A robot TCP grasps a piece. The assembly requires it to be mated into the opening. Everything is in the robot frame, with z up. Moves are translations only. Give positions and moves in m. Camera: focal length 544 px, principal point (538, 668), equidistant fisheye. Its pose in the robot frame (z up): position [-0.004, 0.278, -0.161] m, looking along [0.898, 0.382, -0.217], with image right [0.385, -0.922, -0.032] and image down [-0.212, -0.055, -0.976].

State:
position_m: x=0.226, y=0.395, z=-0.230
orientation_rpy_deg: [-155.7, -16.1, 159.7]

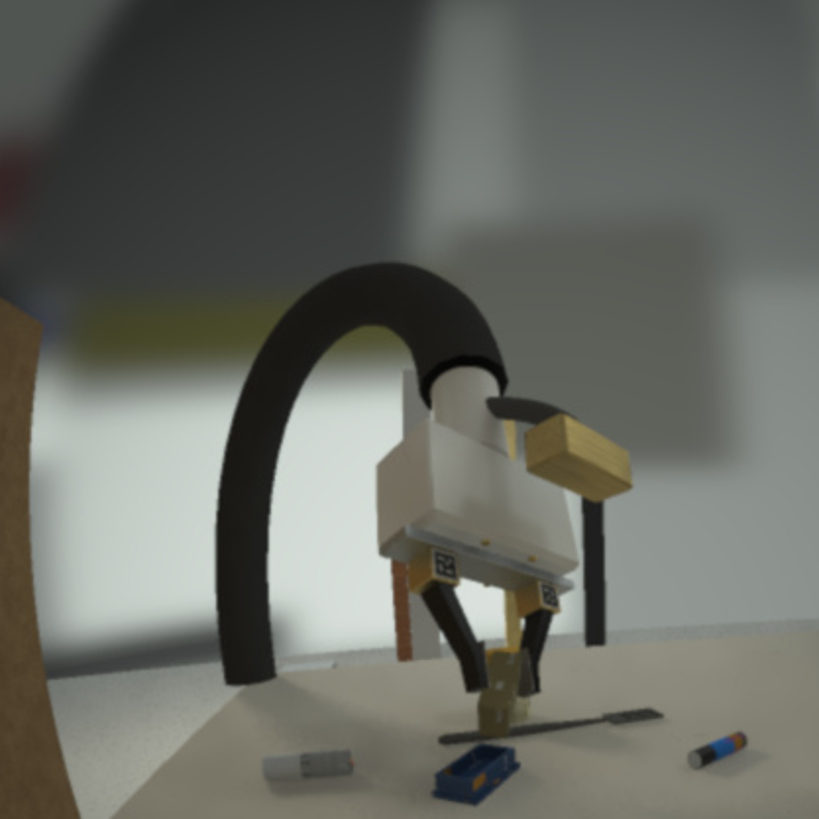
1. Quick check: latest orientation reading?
[-155.7, -16.1, 159.7]
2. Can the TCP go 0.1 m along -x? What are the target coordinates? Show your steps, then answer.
Now at x=0.226, y=0.395, z=-0.230
Move by x=-0.100, y=0.000, z=0.000
x: 0.226 - 0.100 = 0.126
y: 0.395 + 0.000 = 0.395
z: -0.230 + 0.000 = -0.230
Final answer: x=0.126, y=0.395, z=-0.230
